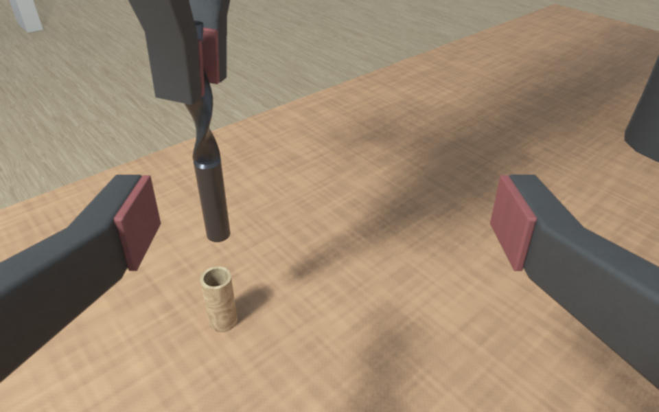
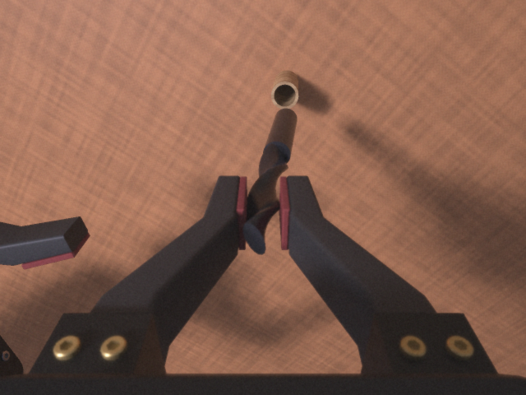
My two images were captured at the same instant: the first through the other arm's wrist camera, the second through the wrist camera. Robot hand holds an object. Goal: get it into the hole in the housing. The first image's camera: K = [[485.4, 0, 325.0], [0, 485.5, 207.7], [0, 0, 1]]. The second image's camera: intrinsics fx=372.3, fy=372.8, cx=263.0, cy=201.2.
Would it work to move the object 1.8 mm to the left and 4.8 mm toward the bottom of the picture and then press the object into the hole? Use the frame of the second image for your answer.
Not yet. That move goes the wrong way. Tilt the object's back end 3.3° to the right and 2.1° toward the top of the picture, pivoting on its leading end. Move the object 1.8 mm to the left and 4.8 mm toward the top of the picture. Then slide it straight in.

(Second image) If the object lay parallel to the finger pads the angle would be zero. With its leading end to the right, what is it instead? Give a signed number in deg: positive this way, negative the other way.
7.9

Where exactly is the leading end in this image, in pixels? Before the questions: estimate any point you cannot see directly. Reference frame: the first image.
(218, 235)

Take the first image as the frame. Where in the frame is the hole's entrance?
(215, 277)

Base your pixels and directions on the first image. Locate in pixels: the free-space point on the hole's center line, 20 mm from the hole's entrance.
(211, 251)

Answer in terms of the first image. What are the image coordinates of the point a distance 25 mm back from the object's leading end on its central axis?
(213, 198)

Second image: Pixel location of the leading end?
(286, 118)

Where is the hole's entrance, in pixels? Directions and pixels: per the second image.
(284, 95)

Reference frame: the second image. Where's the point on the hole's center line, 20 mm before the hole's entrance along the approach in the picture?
(283, 104)

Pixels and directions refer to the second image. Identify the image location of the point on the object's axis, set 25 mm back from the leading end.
(281, 135)

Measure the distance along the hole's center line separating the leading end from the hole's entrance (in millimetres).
30.6

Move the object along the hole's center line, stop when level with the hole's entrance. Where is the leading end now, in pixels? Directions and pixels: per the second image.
(287, 103)

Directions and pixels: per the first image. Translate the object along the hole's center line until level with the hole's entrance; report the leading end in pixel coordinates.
(225, 276)

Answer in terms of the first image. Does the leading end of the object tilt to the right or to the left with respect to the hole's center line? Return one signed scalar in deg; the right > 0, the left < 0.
-0.1
